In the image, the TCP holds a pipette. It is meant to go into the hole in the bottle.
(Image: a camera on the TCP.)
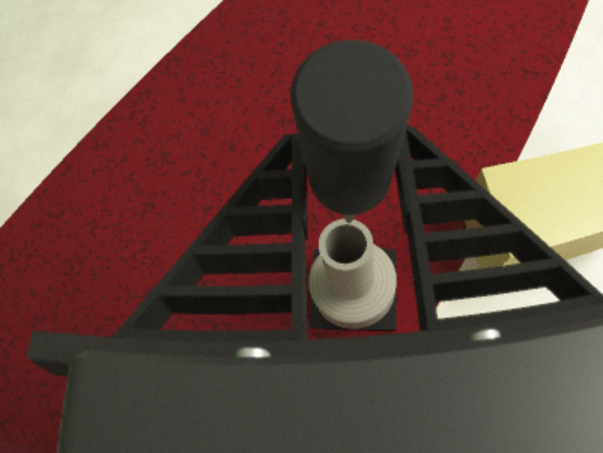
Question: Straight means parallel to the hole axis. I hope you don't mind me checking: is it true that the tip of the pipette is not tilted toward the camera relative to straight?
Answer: Yes
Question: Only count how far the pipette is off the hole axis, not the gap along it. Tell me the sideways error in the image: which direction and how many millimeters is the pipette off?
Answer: Right, 2.4 mm
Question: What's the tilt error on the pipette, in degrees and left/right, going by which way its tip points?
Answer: 2° left
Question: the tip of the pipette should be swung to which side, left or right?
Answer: right
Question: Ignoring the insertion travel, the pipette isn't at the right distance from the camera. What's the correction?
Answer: Move it farther from the camera.
